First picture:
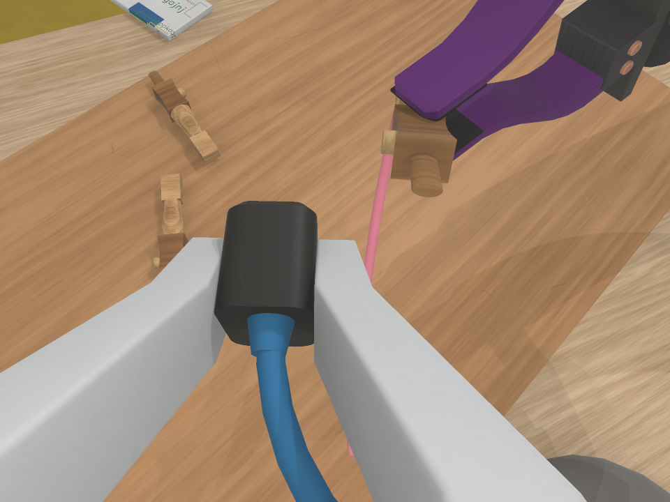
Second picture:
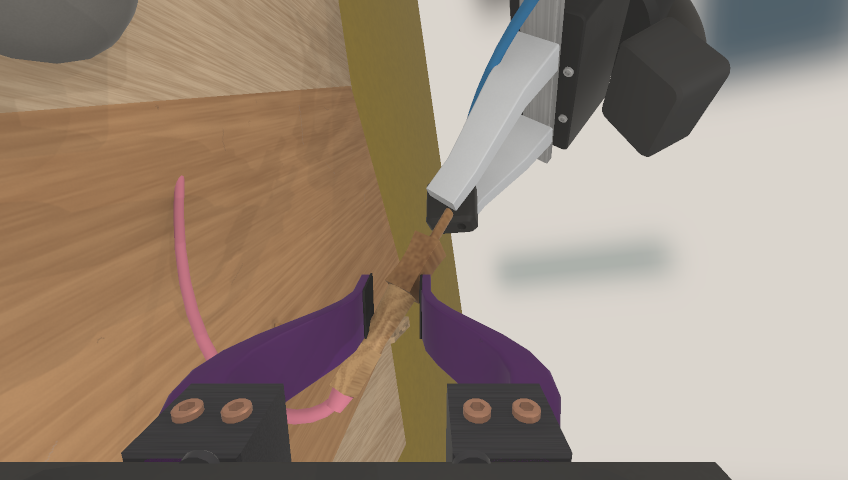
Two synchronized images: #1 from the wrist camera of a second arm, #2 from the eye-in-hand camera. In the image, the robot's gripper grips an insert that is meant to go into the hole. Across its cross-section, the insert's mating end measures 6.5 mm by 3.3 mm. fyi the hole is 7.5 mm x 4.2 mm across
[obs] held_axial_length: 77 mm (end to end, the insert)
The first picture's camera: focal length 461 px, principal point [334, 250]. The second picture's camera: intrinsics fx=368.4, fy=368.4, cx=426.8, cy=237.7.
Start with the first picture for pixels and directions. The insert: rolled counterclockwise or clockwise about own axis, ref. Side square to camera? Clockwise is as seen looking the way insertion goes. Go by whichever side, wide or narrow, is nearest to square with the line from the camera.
Counterclockwise
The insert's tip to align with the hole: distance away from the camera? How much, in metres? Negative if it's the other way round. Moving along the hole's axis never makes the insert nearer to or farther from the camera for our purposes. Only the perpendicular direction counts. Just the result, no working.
-0.0018
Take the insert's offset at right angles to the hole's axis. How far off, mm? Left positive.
-30.2 mm
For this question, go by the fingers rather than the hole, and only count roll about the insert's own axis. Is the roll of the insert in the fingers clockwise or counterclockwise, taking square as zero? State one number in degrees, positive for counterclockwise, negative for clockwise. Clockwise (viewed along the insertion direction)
15
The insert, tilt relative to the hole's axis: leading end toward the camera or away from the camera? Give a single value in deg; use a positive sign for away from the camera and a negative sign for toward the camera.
-28
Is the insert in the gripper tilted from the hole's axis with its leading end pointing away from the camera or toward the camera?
Toward
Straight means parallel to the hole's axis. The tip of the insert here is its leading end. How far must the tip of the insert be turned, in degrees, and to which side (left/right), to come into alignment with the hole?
4 degrees, right
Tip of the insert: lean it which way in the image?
Right
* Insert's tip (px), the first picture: [427, 190]
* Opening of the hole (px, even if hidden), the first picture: [278, 215]
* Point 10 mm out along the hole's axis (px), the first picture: [281, 175]
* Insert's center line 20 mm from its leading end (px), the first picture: [421, 151]
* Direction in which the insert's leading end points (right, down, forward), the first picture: [-0.09, 0.58, -0.81]
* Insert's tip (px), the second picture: [449, 212]
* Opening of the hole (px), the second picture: [461, 226]
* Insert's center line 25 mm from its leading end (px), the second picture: [418, 264]
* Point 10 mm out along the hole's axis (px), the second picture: [461, 245]
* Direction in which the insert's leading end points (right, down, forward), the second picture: [0.49, -0.82, 0.30]
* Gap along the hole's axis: 0.0066 m
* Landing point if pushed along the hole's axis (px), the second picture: [449, 197]
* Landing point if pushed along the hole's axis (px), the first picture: [430, 217]
